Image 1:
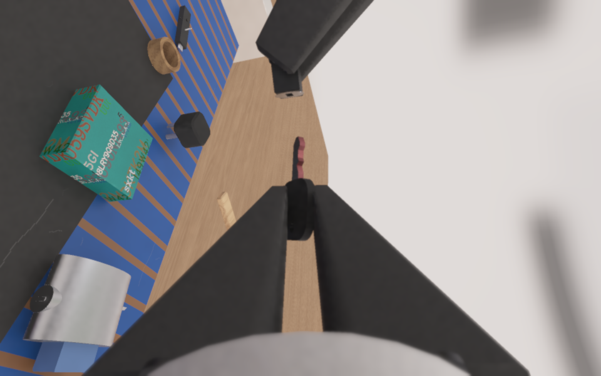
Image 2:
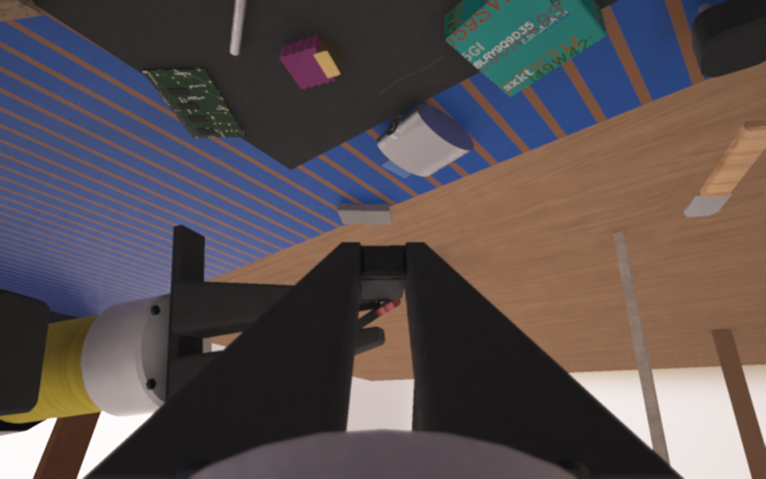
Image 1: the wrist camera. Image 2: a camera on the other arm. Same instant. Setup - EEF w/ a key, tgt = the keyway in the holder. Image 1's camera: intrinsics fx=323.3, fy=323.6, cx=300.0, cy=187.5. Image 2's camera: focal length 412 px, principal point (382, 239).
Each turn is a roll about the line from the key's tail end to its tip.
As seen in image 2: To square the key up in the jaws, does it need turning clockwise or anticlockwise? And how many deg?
28° clockwise

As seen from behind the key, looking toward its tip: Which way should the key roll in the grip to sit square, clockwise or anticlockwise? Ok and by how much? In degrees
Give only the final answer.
28° anticlockwise

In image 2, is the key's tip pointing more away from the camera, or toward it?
Toward
